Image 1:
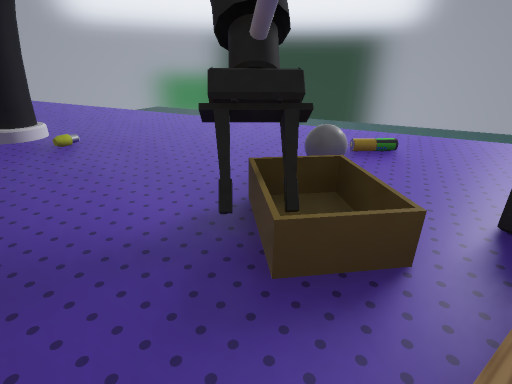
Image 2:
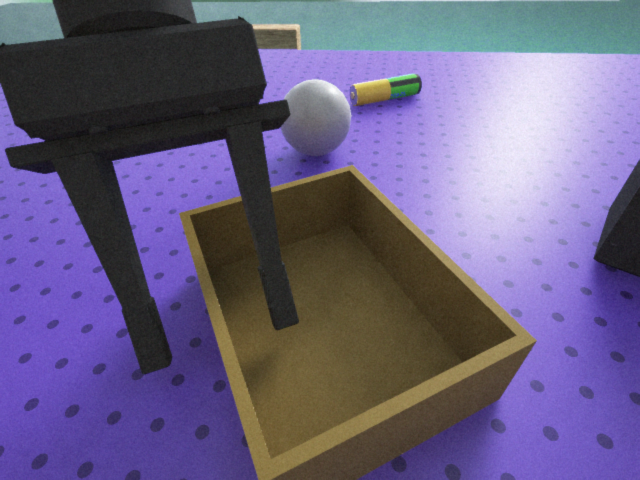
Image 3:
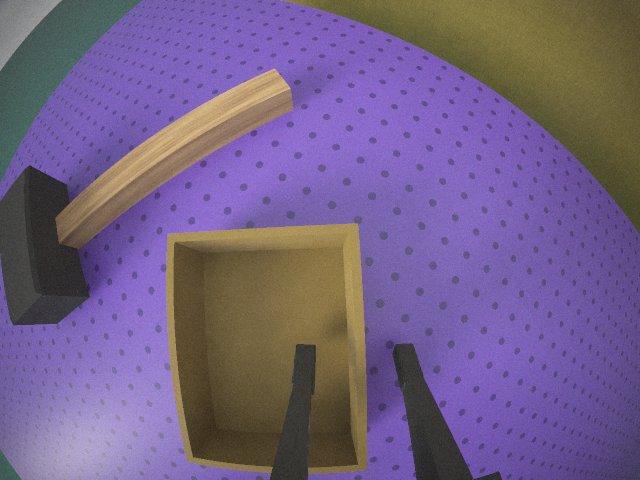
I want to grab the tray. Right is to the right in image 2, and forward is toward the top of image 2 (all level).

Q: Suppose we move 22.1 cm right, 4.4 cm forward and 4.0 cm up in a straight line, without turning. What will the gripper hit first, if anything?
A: The tray
